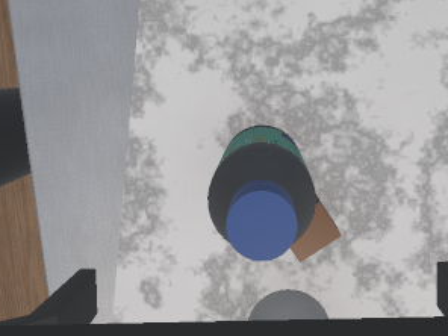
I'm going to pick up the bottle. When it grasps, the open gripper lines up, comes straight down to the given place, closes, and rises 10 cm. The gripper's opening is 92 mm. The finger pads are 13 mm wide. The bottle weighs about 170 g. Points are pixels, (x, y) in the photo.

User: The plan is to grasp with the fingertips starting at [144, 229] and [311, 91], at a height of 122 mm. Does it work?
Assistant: No.
